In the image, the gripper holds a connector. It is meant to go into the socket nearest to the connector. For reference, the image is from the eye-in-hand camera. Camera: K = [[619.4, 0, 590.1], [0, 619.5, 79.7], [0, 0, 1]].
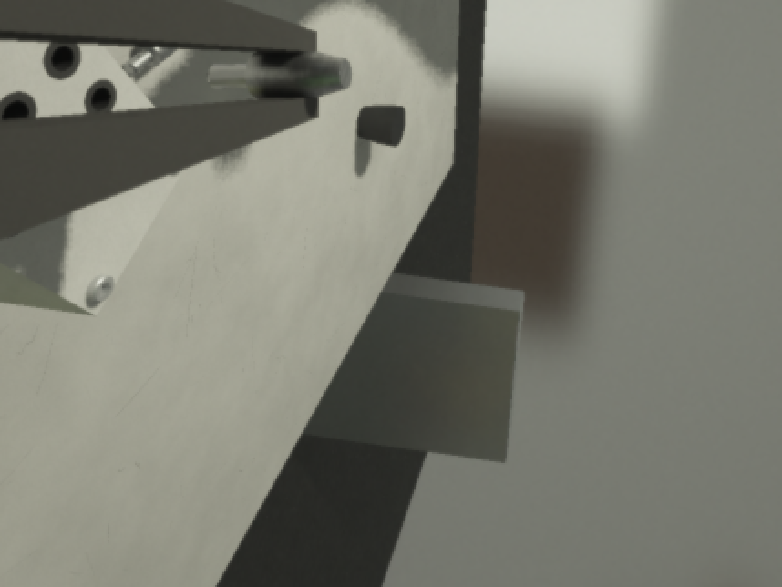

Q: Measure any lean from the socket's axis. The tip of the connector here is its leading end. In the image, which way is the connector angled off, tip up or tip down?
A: Tip down

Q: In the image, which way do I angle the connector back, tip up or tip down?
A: Tip up

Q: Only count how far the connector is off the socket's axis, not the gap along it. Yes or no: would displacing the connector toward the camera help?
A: Yes

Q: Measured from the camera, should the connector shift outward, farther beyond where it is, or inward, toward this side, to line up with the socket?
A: Inward
